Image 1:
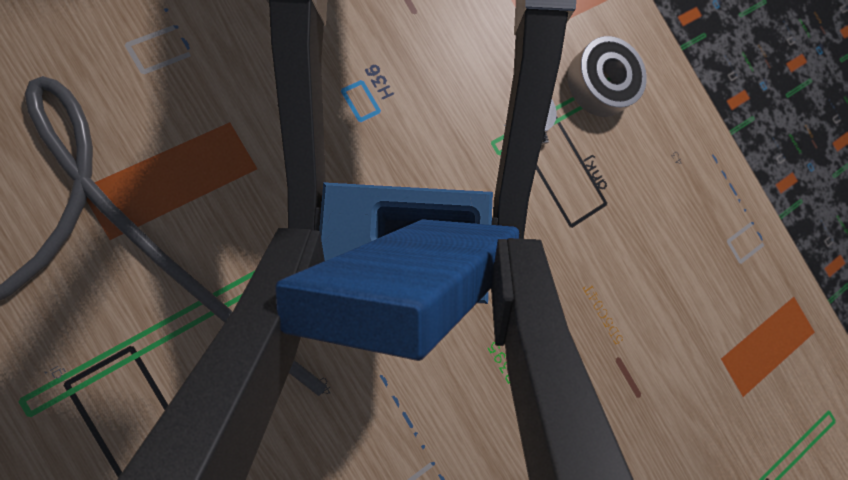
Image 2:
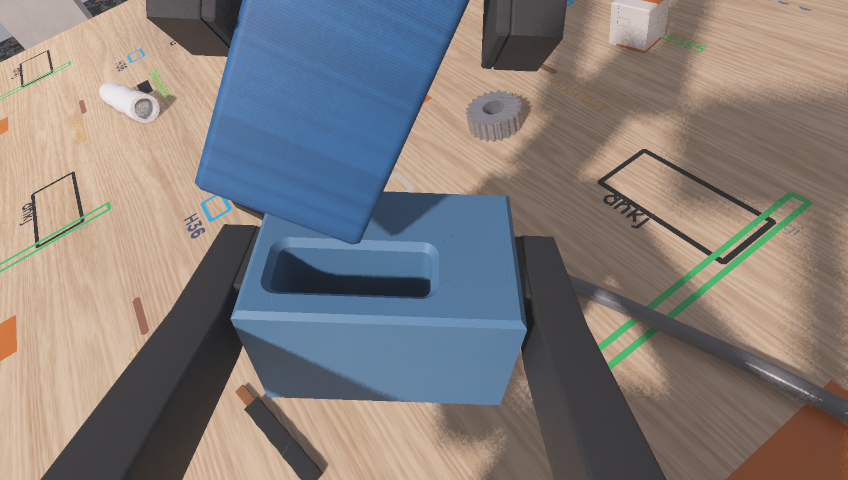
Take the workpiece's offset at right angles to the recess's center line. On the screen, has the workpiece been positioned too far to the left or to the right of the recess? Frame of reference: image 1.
It has been positioned too far to the right.
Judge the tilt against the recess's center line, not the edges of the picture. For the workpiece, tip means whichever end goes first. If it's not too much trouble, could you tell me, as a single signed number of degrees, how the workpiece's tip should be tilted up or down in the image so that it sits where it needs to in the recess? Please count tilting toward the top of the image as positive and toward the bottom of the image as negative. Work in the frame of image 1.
-18°
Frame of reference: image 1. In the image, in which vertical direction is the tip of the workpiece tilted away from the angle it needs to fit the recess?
Up
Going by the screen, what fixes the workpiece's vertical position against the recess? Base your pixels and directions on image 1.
Bring it higher
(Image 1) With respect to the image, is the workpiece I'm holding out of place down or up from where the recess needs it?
down
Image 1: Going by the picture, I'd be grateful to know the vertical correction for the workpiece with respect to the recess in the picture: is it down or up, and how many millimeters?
Up, 6 mm
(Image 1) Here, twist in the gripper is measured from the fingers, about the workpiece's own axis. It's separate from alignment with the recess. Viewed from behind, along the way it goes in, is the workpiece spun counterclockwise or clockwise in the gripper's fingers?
counterclockwise
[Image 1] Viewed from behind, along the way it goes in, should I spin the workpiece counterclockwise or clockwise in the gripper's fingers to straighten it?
clockwise
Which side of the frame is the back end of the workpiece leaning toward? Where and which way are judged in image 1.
Left
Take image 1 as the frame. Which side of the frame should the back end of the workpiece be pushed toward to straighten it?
Right
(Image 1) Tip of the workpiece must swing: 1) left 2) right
1
